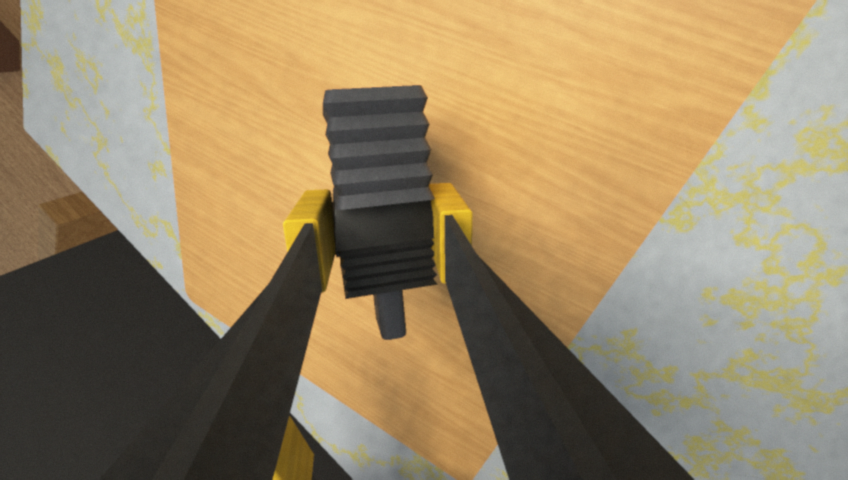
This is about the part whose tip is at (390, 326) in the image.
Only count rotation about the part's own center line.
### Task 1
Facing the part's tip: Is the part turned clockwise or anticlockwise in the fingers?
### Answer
clockwise
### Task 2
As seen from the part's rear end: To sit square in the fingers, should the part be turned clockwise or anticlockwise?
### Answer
clockwise
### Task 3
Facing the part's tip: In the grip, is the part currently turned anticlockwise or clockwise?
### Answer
clockwise
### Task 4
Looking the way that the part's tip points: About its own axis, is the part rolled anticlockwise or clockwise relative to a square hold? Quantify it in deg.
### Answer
8.0° anticlockwise
